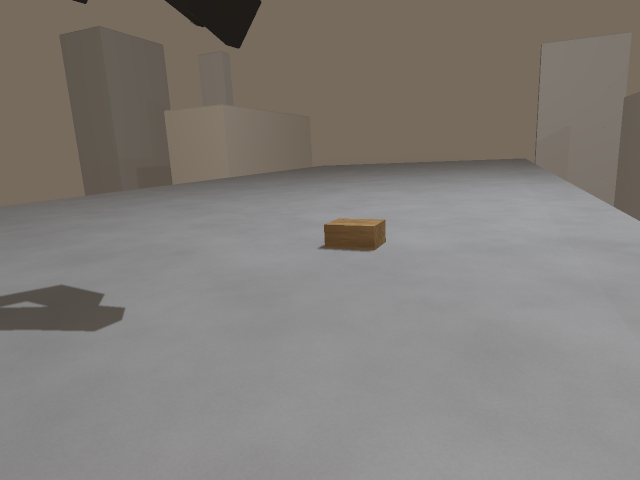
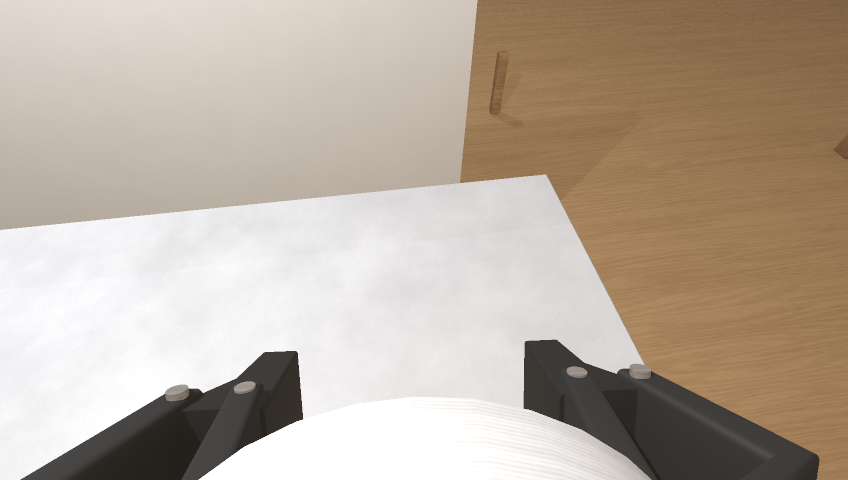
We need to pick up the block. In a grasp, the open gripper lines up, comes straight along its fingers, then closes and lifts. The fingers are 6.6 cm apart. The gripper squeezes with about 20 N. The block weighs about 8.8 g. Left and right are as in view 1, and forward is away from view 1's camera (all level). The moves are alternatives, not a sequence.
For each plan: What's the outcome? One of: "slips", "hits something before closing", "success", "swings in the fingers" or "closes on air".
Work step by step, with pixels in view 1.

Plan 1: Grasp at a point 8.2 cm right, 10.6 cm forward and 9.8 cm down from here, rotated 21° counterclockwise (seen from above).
Open fingertips: [370, 219] and [372, 204]
Their height above the table: 2.4 cm
Way in: clear.
The fingers overlap it by 0.1 cm from their tips.
They meet a corner or a slope.
That's too steep for friction to hold.
Answer: slips

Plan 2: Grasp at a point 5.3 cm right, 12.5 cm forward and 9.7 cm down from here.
Open fingertips: [303, 215] and [347, 202]
Their height above the table: 2.5 cm
Way in: clear.
Between the pads: nothing. They close 0.8 cm short of it.
Answer: closes on air

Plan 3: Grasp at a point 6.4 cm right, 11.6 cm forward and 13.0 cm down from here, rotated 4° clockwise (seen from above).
Open fingertips: [320, 266] and [366, 244]
Their height above the table: -0.7 cm
Way in: a finger hits the table at [337, 233].
Answer: hits something before closing

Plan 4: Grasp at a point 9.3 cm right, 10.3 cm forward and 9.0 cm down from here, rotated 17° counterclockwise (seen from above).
Open fingertips: [385, 205] and [390, 193]
Their height above the table: 3.2 cm
Way in: clear.
Between the pads: nothing. They close 0.9 cm to the side of it.
Answer: closes on air
